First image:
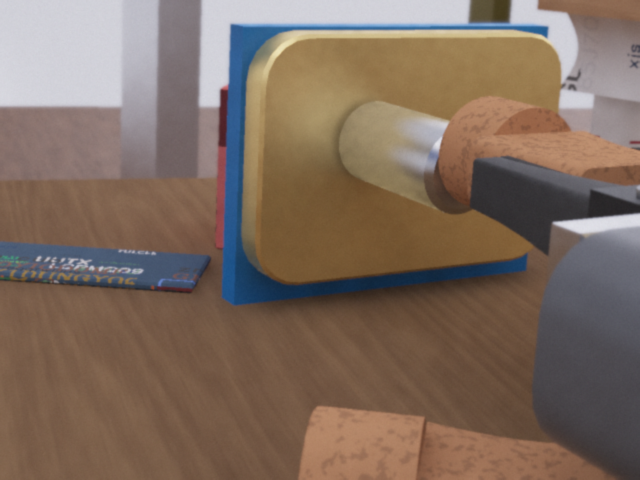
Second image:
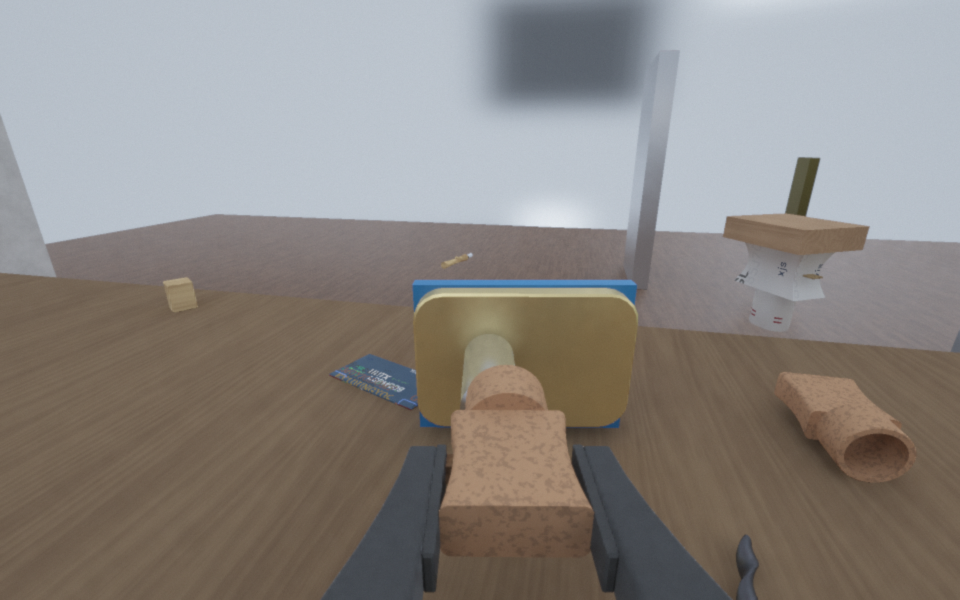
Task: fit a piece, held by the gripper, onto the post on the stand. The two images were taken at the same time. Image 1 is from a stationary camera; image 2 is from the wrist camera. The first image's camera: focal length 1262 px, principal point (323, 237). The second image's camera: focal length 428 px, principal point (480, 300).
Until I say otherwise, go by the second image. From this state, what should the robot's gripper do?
Move the piece 4.4 mm left and 3.8 mm away from the camera. Then slide it straight on.
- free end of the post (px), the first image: (465, 172)
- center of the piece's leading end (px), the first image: (484, 151)
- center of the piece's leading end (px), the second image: (505, 399)
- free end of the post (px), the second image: (490, 410)
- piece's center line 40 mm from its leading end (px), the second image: (513, 508)
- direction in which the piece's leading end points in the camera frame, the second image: [0.01, -0.33, 0.94]
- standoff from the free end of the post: 0.2 mm
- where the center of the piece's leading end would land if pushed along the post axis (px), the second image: (505, 398)
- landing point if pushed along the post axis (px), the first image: (483, 151)
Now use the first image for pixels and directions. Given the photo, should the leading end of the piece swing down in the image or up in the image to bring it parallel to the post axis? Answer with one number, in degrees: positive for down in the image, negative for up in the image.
-0.1
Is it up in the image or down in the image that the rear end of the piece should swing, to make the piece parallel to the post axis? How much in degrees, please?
down, 0.1°
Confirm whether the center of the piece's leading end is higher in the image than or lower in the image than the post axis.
higher
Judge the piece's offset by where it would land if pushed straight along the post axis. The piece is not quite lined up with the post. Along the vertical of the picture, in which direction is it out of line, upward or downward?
Upward
